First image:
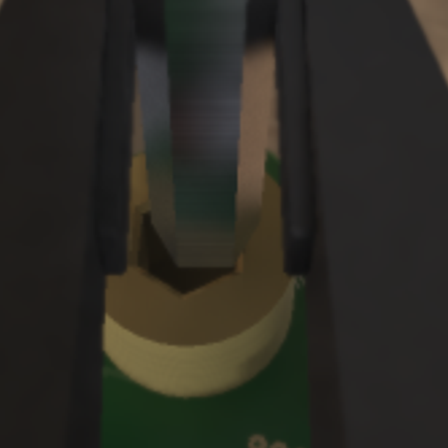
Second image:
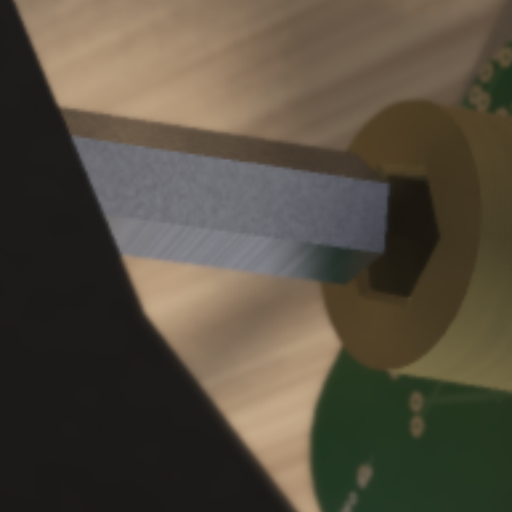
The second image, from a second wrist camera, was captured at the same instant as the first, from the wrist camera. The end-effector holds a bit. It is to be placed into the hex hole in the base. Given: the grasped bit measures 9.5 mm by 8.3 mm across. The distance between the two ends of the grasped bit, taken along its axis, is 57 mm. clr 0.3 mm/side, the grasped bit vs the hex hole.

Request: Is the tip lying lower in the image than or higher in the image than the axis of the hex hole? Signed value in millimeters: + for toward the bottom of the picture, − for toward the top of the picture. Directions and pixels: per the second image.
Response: -1
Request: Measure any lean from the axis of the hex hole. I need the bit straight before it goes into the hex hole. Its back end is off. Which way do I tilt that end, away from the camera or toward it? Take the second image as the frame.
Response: Away from the camera.
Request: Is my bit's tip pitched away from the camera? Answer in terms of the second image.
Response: Yes.
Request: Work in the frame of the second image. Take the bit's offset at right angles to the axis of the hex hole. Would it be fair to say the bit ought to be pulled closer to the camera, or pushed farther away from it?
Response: pushed
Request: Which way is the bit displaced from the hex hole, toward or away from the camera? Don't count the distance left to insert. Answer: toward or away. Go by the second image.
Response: toward
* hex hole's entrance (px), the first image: [187, 238]
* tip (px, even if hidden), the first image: [205, 225]
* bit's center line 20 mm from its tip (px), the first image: [205, 113]
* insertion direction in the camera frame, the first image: [0.04, 0.64, 0.77]
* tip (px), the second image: [358, 219]
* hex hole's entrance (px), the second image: [390, 232]
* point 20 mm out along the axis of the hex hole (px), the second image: [134, 186]
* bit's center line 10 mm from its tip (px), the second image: [230, 200]
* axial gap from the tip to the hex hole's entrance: 4 mm
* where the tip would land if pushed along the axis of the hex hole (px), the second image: [405, 227]
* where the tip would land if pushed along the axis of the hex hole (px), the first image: [206, 244]
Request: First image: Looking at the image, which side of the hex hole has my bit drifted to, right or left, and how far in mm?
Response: Right, 2 mm
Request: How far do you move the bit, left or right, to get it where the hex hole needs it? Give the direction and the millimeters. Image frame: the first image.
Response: 2 mm left
